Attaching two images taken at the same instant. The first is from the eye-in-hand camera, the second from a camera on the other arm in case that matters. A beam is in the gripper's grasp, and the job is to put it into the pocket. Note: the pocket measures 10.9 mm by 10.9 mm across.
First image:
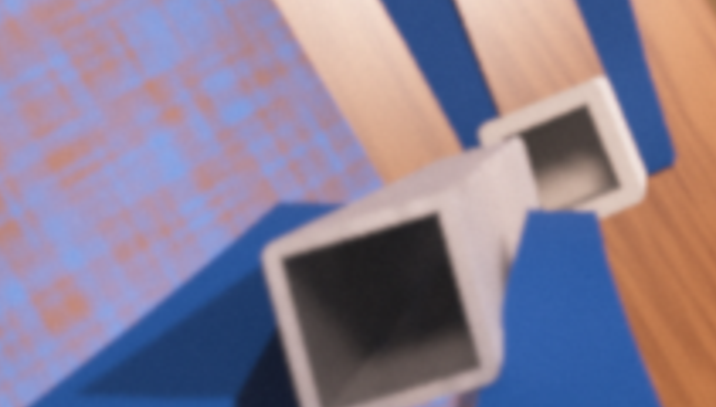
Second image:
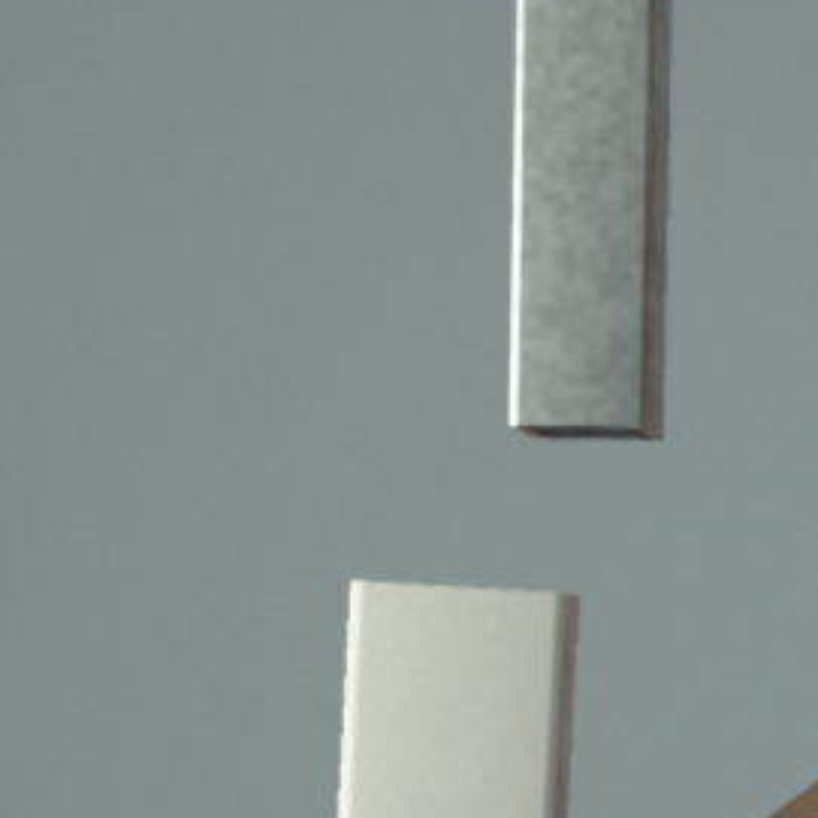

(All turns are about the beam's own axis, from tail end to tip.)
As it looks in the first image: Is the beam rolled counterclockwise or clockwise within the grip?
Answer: counterclockwise

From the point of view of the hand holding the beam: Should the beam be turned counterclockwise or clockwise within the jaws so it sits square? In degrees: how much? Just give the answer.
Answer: clockwise, 18°

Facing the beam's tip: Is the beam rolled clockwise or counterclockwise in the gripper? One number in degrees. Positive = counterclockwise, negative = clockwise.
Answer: -18
